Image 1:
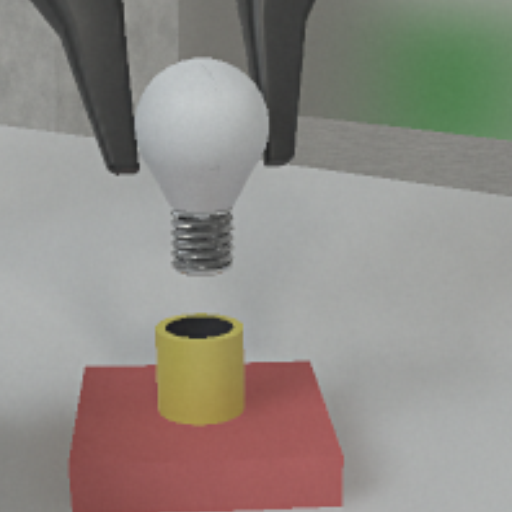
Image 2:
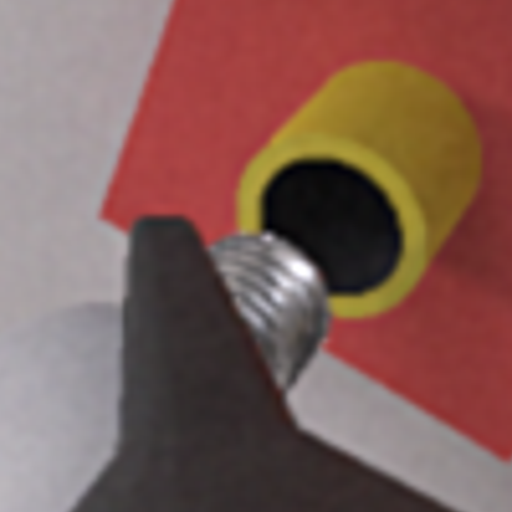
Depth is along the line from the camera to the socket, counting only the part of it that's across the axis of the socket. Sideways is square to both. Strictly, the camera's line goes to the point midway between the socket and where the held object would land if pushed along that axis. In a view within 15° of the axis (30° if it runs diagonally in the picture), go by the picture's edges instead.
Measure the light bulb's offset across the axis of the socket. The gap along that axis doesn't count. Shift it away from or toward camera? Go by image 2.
Toward
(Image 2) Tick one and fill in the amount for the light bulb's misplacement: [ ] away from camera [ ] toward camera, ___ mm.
Away from camera, 1.0 mm
